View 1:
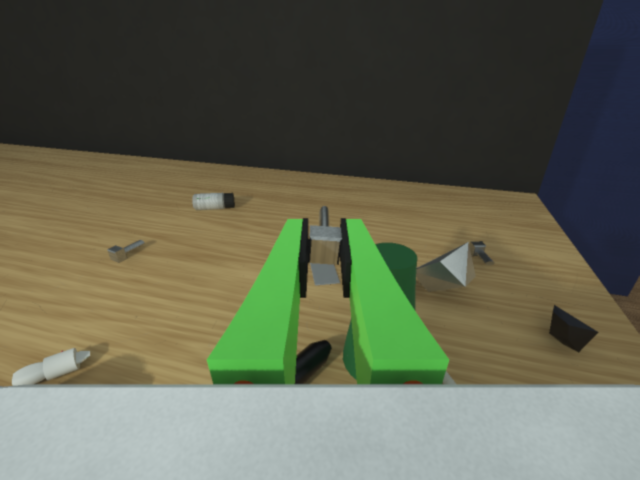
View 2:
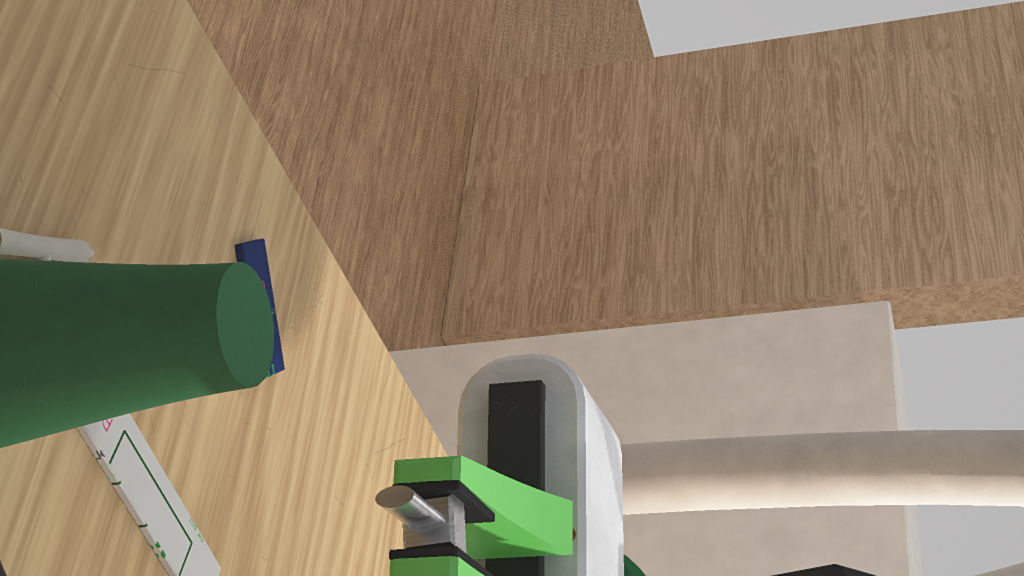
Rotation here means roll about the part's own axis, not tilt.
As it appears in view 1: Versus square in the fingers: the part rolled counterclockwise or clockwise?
clockwise
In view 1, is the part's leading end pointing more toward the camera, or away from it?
away
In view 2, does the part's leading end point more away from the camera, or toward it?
toward
